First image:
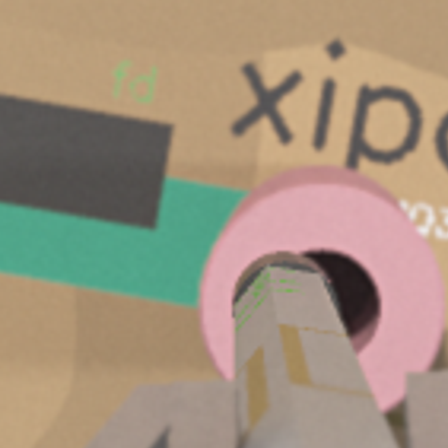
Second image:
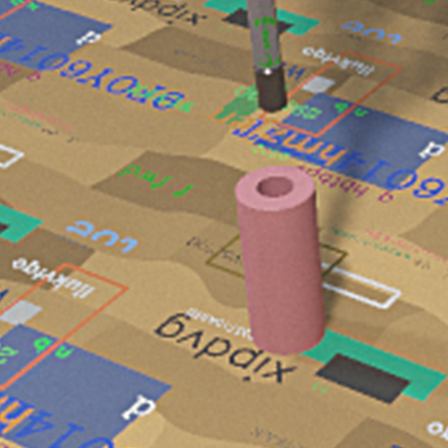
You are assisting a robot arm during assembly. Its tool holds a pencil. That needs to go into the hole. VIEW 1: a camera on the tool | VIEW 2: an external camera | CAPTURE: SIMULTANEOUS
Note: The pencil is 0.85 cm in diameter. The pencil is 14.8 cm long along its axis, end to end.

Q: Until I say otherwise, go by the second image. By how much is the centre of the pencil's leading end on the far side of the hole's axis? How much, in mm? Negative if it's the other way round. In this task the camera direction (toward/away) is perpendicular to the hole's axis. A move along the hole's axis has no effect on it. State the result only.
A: -4.5
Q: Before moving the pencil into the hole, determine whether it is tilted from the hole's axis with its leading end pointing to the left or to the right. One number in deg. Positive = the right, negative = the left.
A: 1
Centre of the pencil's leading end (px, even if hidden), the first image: [282, 300]
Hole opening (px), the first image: [322, 307]
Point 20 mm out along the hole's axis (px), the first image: [323, 326]
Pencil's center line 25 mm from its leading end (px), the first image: [288, 326]
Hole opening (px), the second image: [275, 186]
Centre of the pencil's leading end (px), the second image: [273, 107]
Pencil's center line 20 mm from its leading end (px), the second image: [266, 47]
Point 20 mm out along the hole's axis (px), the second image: [270, 131]
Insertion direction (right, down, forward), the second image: [-0.03, 0.83, 0.56]
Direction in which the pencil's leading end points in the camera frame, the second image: [0.00, 0.84, 0.55]
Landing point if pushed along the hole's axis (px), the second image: [281, 194]
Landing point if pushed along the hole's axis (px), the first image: [285, 274]
